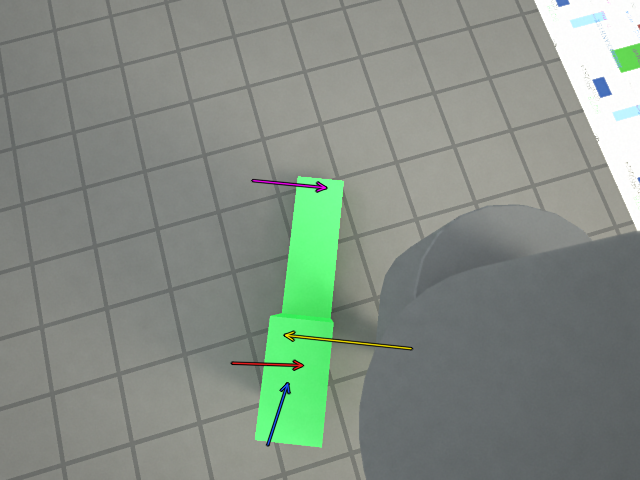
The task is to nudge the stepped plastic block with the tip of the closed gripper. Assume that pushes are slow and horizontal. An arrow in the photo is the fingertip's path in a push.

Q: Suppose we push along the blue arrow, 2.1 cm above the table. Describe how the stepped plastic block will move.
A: It slides along with almost no turn.
